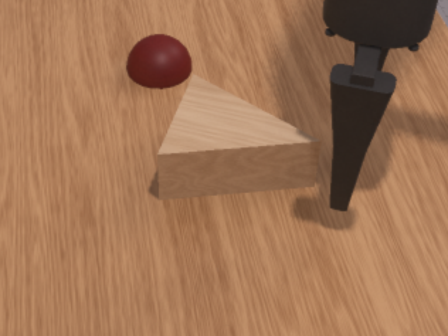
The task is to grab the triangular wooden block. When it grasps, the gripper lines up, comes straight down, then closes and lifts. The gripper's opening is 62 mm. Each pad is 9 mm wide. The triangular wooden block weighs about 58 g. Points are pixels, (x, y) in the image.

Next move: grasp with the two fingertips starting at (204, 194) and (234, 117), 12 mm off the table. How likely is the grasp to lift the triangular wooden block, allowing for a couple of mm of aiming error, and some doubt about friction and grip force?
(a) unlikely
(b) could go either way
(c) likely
c
